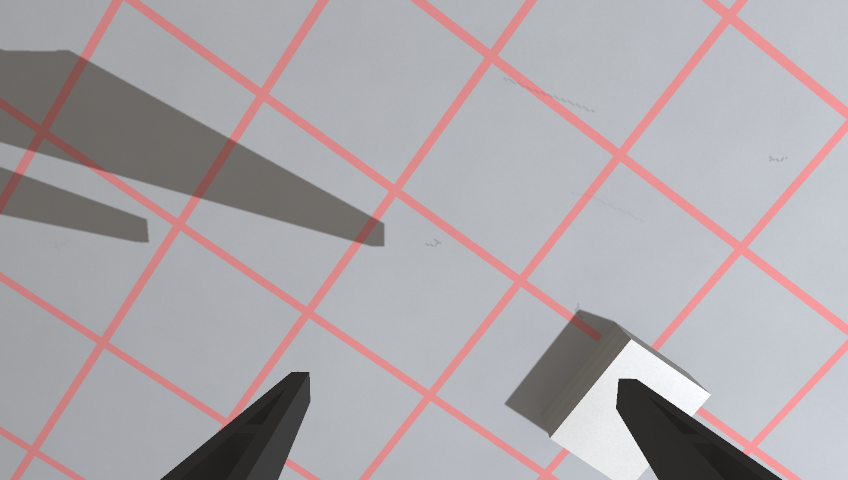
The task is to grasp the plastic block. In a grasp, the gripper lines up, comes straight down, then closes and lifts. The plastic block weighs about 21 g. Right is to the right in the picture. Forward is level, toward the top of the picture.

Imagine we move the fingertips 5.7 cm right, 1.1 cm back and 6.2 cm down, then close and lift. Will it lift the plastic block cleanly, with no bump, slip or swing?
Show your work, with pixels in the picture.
Open fingertips: (523, 332) and (726, 336)
Their height above the table: 0.9 cm
Way in: clear.
The fingers overlap it by 0.8 cm from their tips.
They meet a corner or a slope.
That's too steep for friction to hold.
Answer: No

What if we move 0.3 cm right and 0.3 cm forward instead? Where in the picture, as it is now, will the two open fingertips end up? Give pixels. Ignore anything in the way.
(321, 374) and (630, 380)

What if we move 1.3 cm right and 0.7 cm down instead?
(373, 373) and (665, 379)

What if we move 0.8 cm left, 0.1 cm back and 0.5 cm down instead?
(282, 379) and (575, 385)

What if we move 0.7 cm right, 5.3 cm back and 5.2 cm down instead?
(373, 466) and (577, 470)

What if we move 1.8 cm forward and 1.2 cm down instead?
(318, 293) and (604, 298)

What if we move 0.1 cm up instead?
(309, 388) and (618, 394)

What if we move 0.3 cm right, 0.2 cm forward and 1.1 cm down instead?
(332, 357) and (615, 363)
